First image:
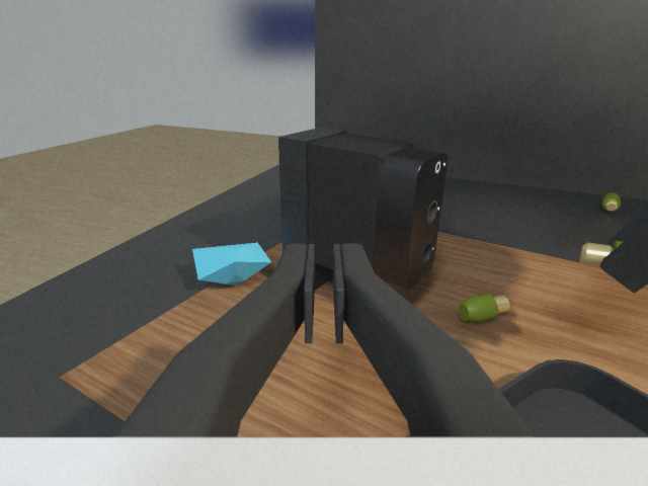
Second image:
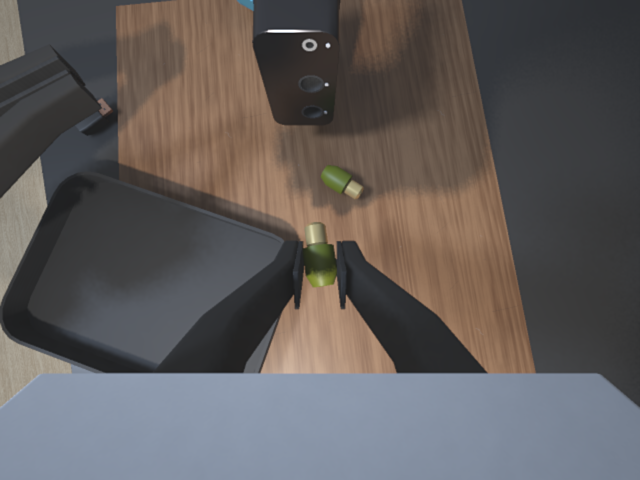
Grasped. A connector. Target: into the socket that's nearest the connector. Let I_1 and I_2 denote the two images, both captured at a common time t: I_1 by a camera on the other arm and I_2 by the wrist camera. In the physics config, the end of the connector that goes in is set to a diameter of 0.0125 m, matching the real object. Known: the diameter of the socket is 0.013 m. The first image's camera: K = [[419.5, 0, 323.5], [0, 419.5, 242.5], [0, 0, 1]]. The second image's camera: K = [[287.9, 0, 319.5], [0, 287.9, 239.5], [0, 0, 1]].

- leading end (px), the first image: (581, 253)
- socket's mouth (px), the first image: (432, 212)
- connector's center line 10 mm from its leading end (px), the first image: (603, 256)
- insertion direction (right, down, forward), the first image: [-0.79, -0.27, 0.55]
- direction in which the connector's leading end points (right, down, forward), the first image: [-0.87, -0.16, 0.46]
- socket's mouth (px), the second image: (311, 84)
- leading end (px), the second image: (314, 224)
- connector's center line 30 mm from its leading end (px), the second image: (321, 275)
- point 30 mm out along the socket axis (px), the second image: (311, 130)
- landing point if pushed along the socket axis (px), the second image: (314, 88)
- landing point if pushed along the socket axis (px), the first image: (432, 216)

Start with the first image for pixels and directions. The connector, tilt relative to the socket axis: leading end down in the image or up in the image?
down

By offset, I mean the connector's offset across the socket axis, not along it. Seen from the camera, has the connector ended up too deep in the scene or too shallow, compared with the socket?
Too deep

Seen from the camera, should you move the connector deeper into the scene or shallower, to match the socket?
Shallower

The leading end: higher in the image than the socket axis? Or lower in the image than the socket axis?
lower

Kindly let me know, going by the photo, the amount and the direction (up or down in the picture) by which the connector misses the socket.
Down, 2 mm

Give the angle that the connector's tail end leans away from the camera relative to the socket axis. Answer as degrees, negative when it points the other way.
6

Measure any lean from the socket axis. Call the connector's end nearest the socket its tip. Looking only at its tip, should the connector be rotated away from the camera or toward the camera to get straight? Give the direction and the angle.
Away from the camera, 6°

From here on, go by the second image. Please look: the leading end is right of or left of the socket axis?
right
